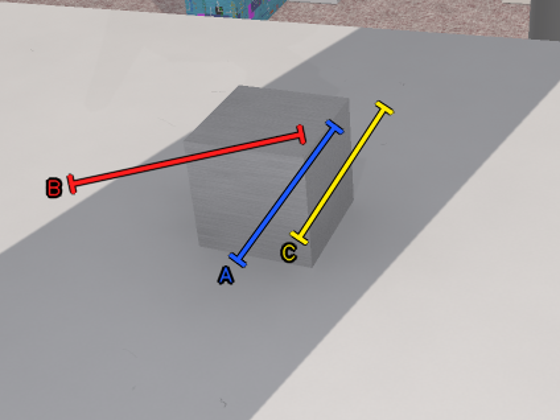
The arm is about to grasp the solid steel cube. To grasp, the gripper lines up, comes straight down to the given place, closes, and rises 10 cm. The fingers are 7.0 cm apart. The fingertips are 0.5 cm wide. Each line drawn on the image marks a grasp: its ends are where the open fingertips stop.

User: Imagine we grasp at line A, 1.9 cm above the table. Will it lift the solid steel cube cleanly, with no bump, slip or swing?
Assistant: Yes
